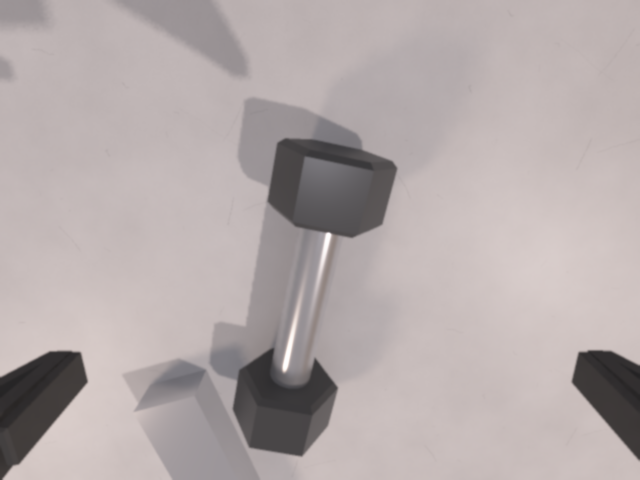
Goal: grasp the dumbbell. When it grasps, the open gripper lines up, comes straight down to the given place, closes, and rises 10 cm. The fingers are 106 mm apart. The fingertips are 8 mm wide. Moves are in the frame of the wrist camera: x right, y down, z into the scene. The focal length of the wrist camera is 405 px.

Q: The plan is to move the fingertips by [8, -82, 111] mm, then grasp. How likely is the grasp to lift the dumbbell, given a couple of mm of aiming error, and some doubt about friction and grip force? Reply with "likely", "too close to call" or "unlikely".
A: unlikely
